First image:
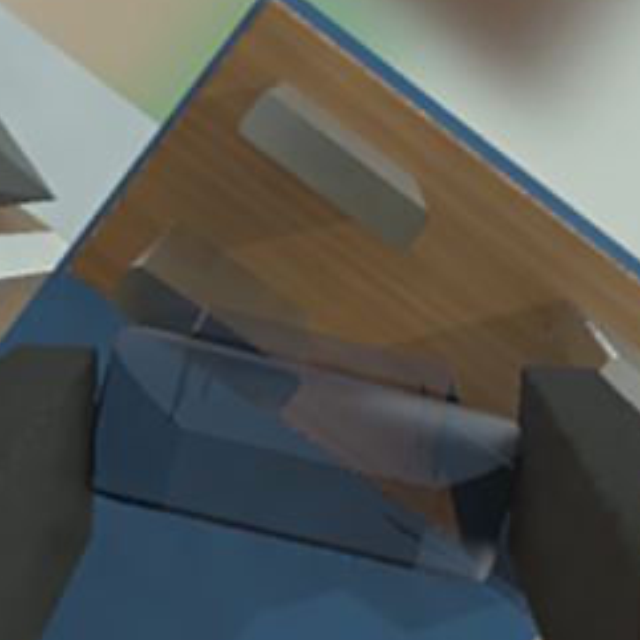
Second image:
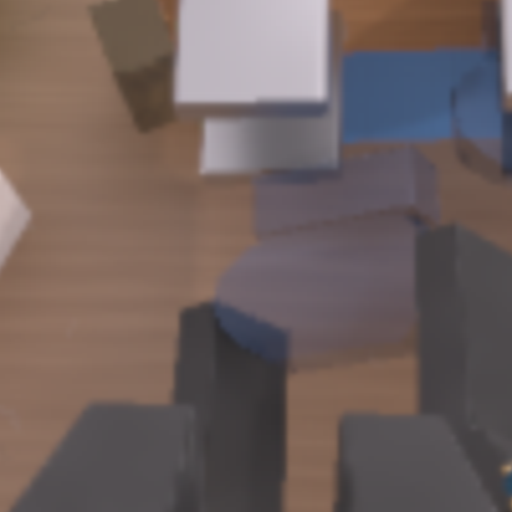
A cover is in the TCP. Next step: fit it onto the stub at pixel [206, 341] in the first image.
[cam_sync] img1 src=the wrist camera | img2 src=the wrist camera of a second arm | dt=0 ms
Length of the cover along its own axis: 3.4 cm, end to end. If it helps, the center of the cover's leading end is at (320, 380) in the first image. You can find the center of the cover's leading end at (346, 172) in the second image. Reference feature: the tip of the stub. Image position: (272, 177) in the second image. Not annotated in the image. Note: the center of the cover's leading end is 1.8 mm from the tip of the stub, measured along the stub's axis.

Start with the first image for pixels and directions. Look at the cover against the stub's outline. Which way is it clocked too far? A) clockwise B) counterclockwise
B

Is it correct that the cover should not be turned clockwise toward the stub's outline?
No

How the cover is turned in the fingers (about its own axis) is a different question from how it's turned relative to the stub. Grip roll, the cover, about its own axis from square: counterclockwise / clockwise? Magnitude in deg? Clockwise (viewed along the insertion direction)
clockwise, 11 degrees

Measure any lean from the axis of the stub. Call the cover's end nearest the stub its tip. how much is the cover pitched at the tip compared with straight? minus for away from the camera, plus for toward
+2°

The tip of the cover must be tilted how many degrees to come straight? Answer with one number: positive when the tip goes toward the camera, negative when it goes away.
-2°

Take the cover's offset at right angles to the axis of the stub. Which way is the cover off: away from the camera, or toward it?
away

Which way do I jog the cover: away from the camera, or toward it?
toward
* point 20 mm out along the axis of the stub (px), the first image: (182, 392)
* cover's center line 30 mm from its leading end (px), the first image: (303, 481)
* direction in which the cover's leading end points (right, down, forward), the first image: [-0.06, -0.18, 0.98]
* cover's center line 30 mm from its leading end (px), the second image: (345, 333)
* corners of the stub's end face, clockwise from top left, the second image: (199, 172), (340, 167), (344, 182), (205, 186)
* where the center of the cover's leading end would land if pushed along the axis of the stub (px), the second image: (346, 163)
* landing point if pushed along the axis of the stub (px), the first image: (320, 375)
